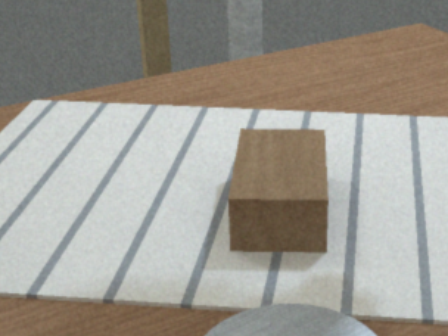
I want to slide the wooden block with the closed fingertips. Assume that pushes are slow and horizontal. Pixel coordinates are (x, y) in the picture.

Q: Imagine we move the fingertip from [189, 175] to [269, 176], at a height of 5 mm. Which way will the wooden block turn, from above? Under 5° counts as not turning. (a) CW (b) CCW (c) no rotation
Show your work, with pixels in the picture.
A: In the picture, it goes mostly right.
The center of mass is at [280, 186]. Projected to the push's height, it's at [280, 204].
The push's line passes above the center of mass.
Pushing right, above the center of mass, turns it clockwise.
Answer: a
